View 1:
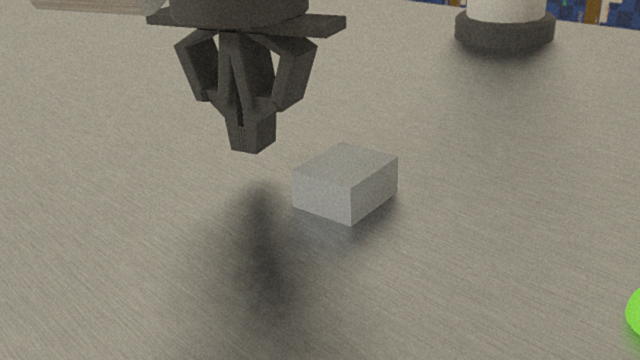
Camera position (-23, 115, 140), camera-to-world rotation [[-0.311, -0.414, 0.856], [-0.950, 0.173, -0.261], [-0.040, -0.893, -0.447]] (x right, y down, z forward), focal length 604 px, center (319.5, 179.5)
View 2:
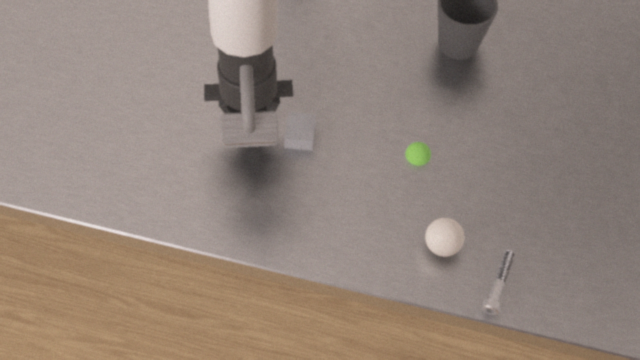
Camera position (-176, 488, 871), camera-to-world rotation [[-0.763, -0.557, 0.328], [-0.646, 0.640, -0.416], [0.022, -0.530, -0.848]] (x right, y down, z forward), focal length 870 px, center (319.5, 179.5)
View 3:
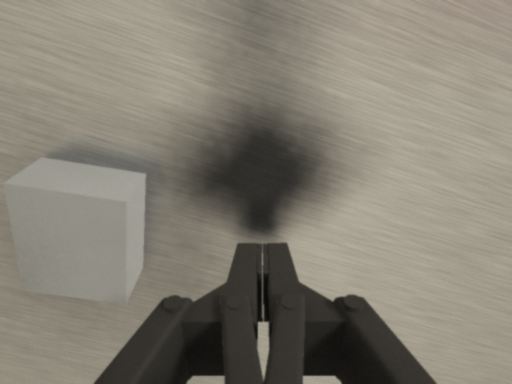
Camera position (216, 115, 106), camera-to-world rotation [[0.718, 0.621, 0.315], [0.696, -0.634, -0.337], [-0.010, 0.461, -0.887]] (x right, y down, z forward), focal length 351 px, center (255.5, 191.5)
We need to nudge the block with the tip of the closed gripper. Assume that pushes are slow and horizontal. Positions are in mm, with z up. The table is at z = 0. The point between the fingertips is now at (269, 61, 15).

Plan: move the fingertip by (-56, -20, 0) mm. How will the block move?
It slides, and turns counterclockwise by about 30° (seen from above).
